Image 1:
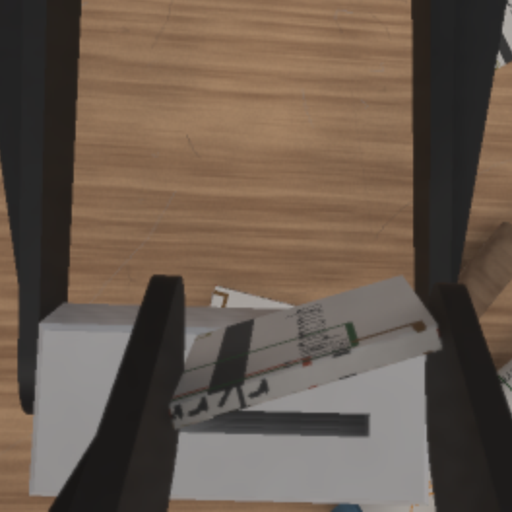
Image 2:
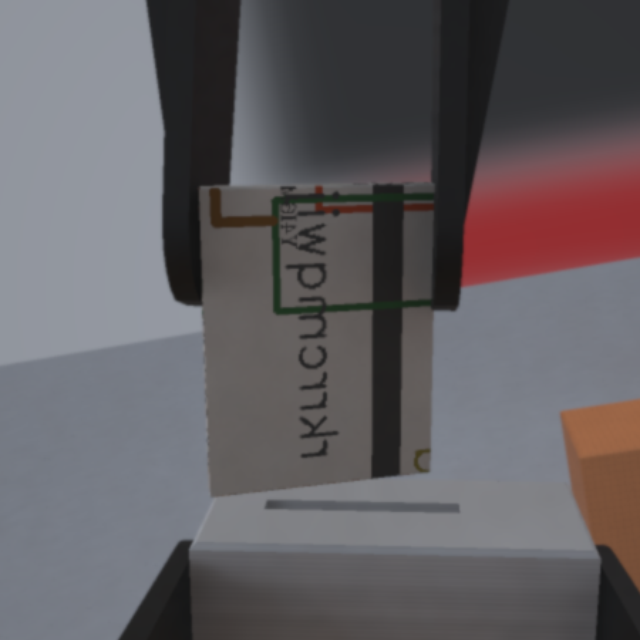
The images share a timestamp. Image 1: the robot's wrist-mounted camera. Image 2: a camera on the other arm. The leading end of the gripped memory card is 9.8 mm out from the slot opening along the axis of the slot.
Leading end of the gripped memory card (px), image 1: [302, 314]
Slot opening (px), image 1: [266, 422]
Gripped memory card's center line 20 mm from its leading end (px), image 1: [304, 349]
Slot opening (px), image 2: [362, 506]
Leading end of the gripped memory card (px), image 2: [322, 481]
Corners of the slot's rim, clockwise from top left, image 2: [267, 499], [458, 503], [460, 513], [263, 509]
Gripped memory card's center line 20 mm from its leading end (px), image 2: [320, 301]
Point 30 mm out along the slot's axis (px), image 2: [363, 273]
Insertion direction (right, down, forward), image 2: [-0.01, 0.98, 0.21]
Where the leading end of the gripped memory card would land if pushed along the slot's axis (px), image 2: [322, 563]
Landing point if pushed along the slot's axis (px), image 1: [301, 300]

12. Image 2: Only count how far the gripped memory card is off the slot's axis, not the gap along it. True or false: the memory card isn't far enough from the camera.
True

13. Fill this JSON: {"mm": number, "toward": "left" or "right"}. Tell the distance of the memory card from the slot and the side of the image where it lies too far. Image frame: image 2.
{"mm": 4.7, "toward": "left"}

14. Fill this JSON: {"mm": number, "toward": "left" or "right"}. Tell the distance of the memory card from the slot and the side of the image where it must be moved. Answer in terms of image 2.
{"mm": 4.7, "toward": "right"}

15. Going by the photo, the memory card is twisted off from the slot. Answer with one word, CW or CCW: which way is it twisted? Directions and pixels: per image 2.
CCW

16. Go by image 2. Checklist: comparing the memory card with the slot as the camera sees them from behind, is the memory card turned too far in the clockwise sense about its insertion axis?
No

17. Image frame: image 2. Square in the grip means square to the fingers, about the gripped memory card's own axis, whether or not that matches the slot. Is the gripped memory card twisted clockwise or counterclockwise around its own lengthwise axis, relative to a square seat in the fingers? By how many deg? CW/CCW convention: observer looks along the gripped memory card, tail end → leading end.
17.3 degrees counterclockwise

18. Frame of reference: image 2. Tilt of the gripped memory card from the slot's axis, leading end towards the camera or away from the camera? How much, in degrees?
0.0 degrees

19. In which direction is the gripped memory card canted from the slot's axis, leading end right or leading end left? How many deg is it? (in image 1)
0.2 degrees left

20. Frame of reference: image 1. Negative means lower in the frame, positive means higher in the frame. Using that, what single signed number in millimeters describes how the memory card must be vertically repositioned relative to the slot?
-13.9 mm

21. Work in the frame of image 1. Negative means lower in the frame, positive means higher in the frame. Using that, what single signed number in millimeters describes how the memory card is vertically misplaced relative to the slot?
+13.9 mm
